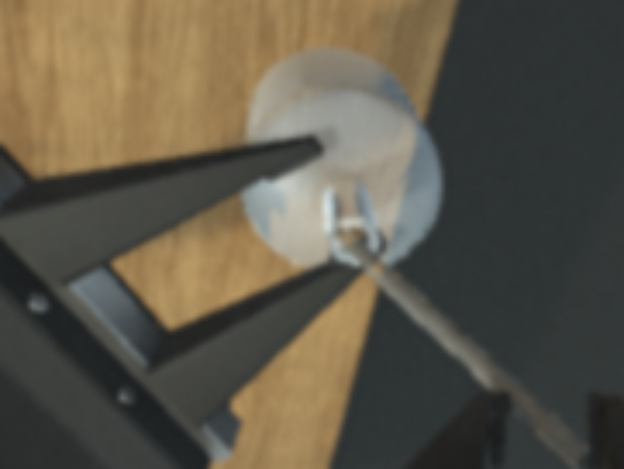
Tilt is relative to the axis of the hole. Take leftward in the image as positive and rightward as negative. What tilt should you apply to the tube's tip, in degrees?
-19°
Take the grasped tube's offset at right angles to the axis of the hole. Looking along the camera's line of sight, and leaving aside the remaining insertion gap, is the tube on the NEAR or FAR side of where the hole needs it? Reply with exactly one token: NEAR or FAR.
NEAR
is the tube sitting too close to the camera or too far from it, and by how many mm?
too close to the camera, 6 mm
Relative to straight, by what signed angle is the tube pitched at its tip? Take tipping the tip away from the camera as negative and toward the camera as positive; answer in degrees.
+5°
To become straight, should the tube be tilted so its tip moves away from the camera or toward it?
It should be tilted so its tip moves away from the camera.
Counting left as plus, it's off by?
3 mm
